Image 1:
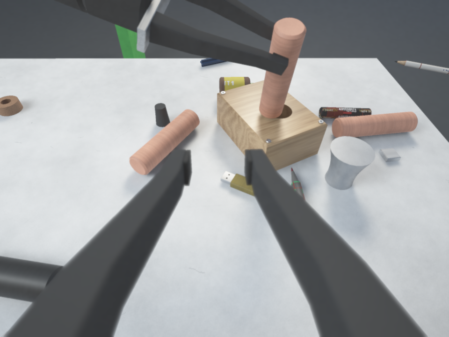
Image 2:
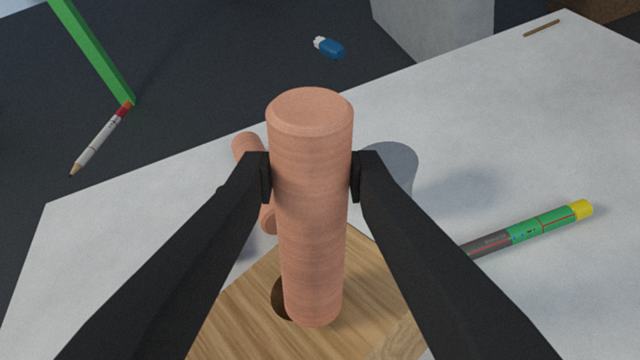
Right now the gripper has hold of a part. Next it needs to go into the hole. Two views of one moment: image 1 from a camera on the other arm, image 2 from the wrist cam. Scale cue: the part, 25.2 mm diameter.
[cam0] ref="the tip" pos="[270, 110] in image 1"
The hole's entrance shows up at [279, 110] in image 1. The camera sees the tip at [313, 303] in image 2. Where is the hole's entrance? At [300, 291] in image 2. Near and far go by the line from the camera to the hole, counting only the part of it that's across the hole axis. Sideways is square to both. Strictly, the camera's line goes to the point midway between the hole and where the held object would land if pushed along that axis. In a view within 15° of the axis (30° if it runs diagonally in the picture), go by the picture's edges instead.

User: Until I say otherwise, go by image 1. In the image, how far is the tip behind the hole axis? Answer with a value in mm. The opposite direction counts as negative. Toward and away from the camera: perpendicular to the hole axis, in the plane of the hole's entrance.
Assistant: -7.5

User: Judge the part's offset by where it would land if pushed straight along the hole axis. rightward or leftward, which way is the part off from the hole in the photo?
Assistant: leftward

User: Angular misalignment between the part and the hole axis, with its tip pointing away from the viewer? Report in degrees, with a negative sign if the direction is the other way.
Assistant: 15

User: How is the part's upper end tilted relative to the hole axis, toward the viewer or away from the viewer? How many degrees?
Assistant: 15° toward

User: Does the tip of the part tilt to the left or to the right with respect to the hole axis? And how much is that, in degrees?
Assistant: 3° left

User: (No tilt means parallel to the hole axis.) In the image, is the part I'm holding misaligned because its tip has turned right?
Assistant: No

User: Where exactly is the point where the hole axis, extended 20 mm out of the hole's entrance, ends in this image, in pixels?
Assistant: [281, 94]

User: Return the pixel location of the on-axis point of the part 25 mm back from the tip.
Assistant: [274, 94]

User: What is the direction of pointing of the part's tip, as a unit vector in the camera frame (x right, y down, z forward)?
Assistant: [-0.01, 0.46, 0.89]

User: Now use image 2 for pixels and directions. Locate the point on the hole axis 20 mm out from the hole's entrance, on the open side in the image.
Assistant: [286, 268]

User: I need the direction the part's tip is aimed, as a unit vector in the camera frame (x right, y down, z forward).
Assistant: [0.00, 0.75, 0.66]

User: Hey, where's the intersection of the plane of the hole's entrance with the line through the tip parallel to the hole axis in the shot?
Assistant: [315, 307]

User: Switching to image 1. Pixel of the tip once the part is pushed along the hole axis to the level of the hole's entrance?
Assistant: [269, 113]
